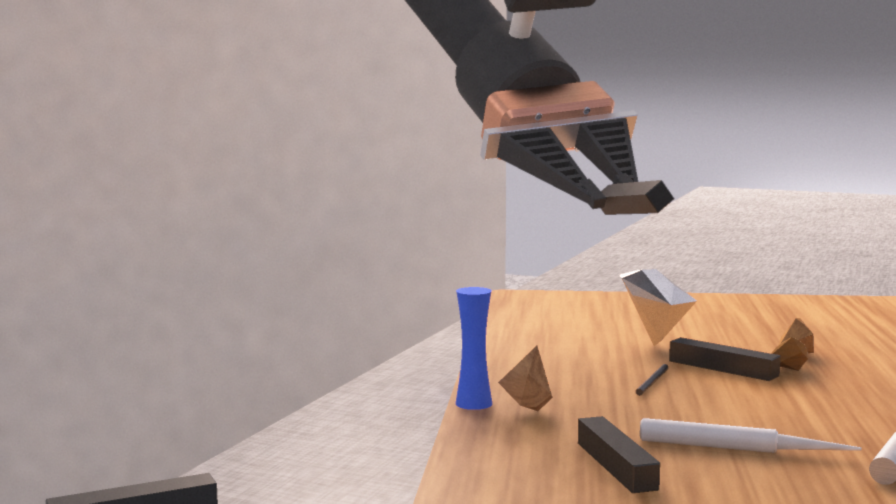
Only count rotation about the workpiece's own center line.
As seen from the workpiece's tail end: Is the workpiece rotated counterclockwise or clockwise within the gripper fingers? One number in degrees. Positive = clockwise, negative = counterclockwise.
+29

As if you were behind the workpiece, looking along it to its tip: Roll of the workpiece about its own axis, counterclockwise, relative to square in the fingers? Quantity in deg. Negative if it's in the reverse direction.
-29
